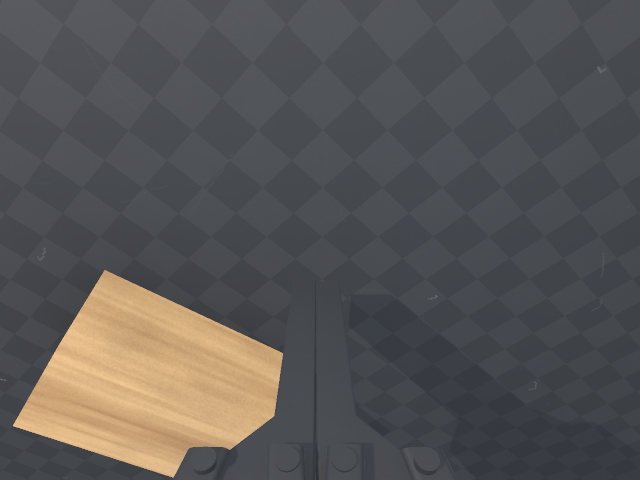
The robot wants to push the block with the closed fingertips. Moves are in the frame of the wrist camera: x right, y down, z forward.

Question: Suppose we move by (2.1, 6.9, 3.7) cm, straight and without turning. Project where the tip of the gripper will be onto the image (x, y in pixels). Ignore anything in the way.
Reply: (374, 472)

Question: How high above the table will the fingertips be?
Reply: 2.5 cm

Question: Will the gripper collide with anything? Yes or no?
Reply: No
